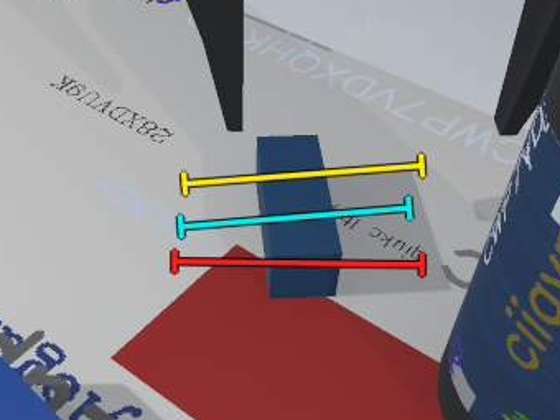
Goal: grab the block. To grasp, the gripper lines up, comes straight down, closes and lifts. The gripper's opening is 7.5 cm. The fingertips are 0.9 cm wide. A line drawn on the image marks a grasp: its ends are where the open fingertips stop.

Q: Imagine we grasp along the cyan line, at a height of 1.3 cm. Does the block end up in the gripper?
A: Yes.
